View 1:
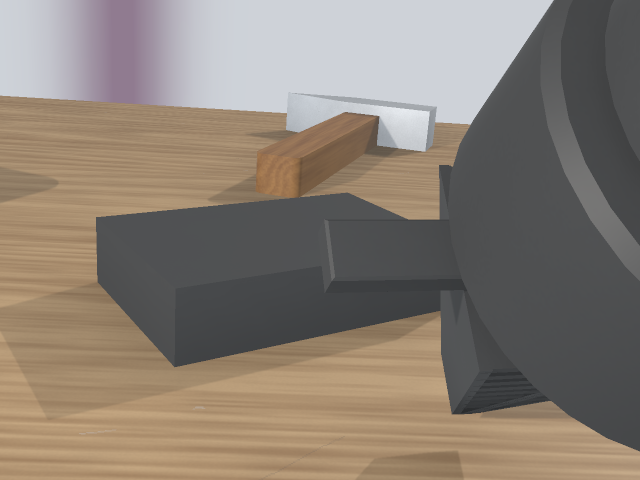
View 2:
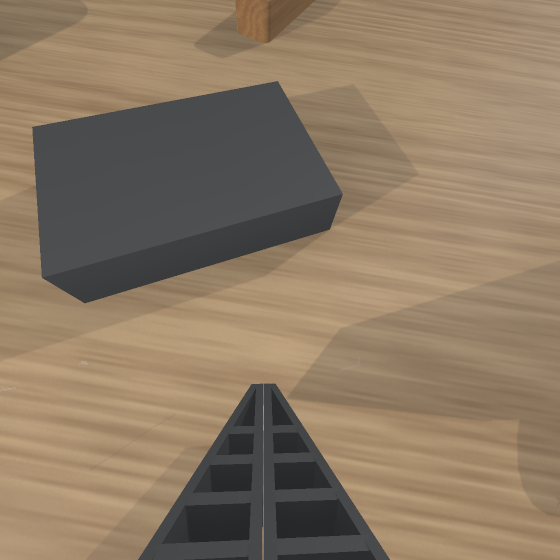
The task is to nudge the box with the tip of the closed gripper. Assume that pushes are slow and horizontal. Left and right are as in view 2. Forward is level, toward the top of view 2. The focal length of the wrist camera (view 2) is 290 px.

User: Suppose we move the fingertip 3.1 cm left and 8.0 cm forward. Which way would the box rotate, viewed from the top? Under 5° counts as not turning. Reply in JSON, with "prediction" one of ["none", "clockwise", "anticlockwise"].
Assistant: {"prediction": "none"}

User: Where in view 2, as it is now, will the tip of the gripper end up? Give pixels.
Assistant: [198, 210]

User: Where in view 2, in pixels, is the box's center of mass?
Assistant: [190, 181]

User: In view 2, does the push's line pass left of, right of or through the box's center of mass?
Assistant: Through it

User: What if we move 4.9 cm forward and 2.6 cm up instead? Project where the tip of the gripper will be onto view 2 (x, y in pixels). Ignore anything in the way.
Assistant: [267, 238]
